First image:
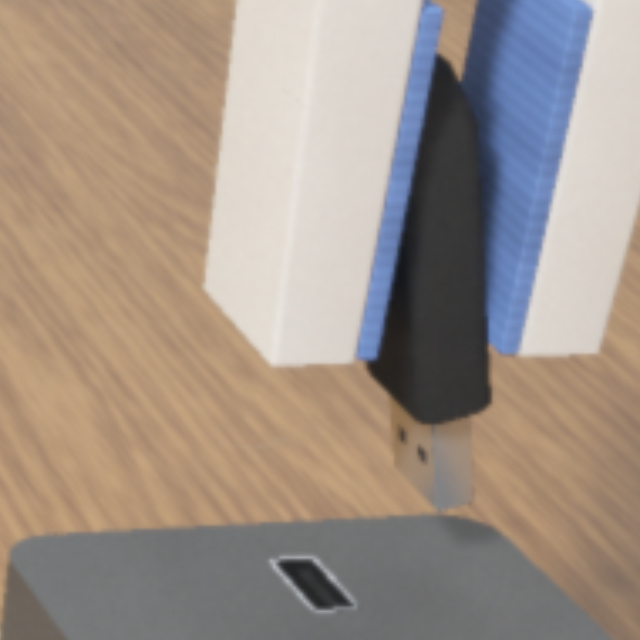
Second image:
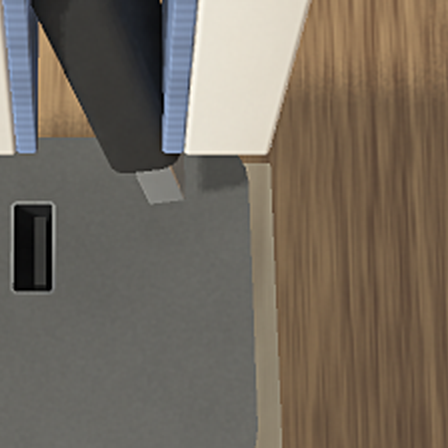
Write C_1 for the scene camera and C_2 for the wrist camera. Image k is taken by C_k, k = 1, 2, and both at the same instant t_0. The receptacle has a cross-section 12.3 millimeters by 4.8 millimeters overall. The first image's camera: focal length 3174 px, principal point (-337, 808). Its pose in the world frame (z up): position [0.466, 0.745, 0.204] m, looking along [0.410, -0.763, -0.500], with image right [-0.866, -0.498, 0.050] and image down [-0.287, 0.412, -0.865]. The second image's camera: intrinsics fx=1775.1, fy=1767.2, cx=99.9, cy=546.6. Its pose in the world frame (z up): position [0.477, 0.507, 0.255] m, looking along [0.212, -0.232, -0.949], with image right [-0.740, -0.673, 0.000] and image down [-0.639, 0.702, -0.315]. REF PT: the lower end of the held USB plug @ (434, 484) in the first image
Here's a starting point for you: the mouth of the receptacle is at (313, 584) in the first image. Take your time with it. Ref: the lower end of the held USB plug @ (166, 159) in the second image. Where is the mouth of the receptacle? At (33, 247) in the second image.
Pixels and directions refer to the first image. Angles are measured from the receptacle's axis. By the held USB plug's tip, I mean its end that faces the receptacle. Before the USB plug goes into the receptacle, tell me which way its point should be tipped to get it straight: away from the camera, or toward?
Toward
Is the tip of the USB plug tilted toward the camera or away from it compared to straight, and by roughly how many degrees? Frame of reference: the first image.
Away from the camera, 7°
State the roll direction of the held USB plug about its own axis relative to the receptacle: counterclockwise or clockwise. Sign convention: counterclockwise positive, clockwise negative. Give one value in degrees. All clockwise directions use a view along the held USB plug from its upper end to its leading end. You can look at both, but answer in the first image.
0
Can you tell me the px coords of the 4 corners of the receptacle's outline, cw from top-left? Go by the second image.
(14, 204), (52, 203), (52, 291), (13, 291)
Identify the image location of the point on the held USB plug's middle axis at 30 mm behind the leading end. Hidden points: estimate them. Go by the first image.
(419, 239)
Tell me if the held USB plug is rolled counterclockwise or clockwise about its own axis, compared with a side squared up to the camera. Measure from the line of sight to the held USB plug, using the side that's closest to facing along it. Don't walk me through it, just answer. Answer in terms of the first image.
counterclockwise
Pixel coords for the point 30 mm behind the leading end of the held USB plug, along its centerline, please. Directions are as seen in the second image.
(108, 22)
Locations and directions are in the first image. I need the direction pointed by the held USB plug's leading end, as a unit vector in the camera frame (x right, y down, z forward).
[0.19, 0.81, 0.55]
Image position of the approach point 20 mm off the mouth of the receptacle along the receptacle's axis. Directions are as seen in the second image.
(26, 165)
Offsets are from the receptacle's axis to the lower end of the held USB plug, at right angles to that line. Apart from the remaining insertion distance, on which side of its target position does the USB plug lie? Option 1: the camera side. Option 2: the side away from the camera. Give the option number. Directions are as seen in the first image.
2
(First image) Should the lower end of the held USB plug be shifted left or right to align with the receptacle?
left
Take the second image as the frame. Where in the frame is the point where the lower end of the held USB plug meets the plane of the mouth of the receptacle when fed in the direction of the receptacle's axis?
(164, 189)
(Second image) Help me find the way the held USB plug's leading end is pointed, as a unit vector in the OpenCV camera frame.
[0.24, 0.29, 0.93]
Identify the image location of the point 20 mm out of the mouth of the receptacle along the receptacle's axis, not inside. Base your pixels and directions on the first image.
(342, 414)
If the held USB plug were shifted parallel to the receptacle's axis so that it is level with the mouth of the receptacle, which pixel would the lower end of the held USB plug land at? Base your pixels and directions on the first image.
(422, 544)
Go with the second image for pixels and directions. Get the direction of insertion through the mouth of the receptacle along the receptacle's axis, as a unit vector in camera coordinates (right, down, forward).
[0.00, 0.31, 0.95]
